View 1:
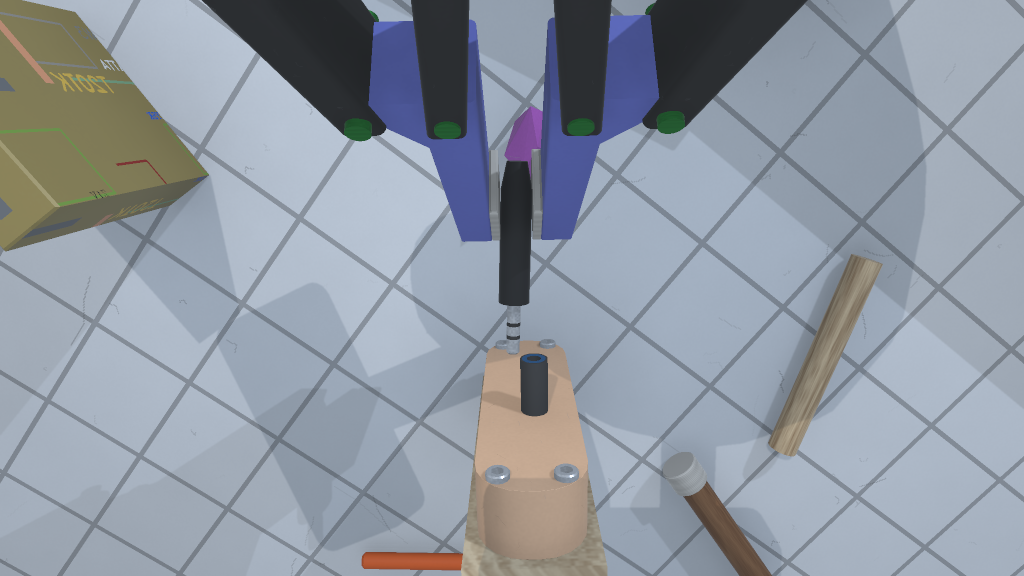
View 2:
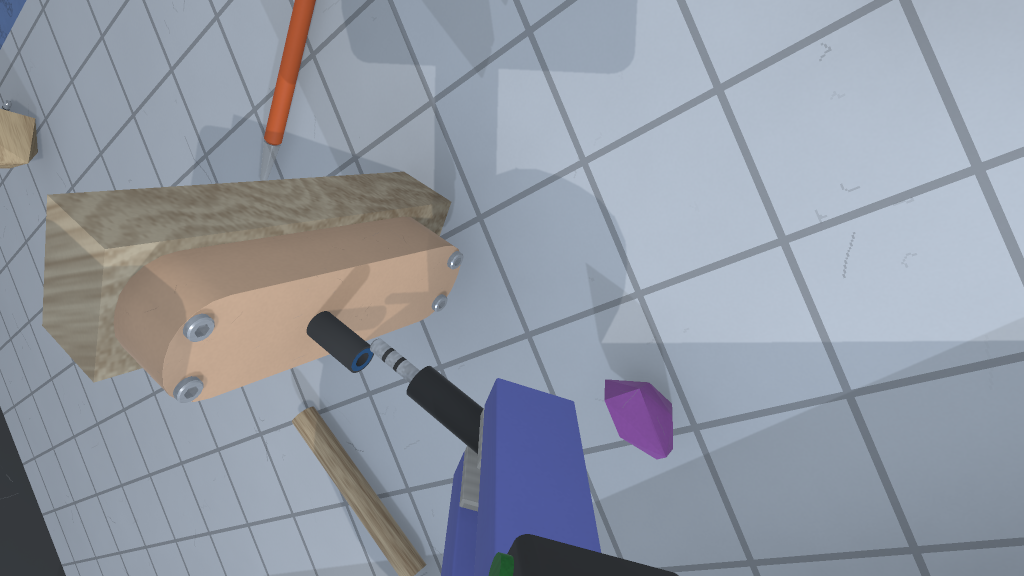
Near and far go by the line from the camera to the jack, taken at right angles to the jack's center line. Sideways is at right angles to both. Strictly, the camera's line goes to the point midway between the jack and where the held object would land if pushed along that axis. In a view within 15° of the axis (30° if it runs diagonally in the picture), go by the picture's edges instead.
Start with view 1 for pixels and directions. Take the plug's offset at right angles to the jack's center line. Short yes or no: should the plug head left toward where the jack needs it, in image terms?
No
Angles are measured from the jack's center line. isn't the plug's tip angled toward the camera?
yes
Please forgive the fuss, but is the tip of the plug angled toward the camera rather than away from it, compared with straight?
Yes
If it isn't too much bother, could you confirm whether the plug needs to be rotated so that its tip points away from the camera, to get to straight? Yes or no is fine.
Yes
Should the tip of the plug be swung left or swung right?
It should be swung right.
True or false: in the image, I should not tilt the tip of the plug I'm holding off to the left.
True
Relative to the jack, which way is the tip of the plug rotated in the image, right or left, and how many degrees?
Left, 3 degrees
